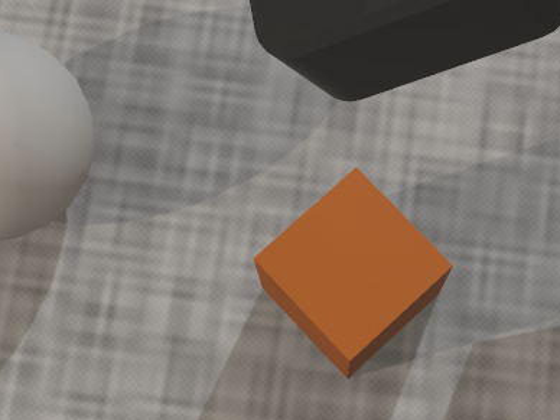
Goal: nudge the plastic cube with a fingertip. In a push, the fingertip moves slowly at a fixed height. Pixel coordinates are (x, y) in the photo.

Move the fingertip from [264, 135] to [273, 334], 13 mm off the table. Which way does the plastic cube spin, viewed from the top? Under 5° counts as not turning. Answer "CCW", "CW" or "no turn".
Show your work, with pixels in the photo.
In the photo, it goes mostly down.
The center of mass is at [351, 277].
The push's line passes left of the center of mass.
Pushing down, left of the center of mass, turns it counterclockwise.
Answer: CCW
